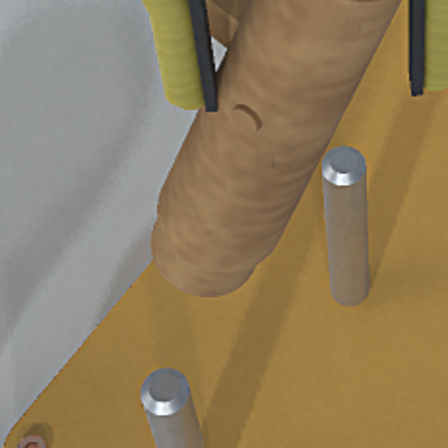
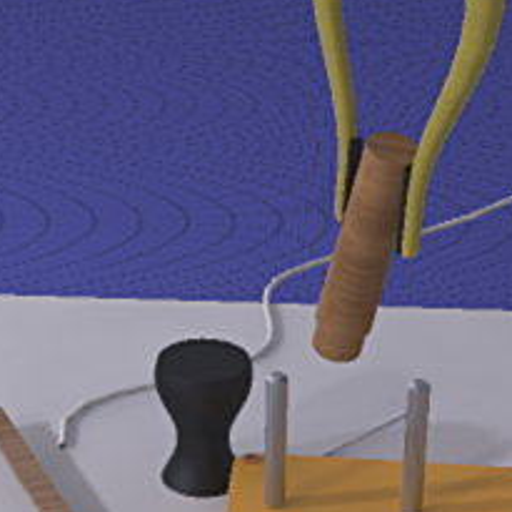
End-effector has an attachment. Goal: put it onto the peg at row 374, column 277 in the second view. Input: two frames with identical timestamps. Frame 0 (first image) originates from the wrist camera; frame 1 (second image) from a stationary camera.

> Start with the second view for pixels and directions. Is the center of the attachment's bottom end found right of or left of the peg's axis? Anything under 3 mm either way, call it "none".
Right
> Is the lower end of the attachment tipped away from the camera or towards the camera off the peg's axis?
Away
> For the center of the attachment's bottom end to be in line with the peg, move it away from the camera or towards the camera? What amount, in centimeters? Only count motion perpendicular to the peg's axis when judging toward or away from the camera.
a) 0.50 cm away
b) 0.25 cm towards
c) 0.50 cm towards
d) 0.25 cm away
c
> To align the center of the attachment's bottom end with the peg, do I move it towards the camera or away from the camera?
Towards
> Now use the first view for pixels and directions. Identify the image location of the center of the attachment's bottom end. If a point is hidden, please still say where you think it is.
[204, 247]
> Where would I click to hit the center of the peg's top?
[163, 387]
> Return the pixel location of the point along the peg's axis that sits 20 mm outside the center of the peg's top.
[146, 327]
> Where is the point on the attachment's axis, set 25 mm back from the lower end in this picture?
[246, 160]
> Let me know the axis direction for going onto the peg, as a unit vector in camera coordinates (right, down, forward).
[0.00, 0.62, 0.79]
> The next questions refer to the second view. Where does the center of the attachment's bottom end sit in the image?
[336, 346]
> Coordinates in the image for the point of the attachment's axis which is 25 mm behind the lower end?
[354, 281]
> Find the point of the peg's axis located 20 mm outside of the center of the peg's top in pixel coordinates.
[279, 313]
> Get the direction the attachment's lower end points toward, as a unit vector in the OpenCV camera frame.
[-0.13, 0.72, 0.68]
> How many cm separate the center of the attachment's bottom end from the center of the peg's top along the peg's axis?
0.75 cm
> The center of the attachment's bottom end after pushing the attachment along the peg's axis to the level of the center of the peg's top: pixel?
[335, 368]
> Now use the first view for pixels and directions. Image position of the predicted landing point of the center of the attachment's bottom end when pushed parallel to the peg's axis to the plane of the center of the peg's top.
[209, 270]
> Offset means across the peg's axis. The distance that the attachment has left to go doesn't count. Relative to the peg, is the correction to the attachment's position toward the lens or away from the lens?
Toward the lens
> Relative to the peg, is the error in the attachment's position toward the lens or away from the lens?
Away from the lens
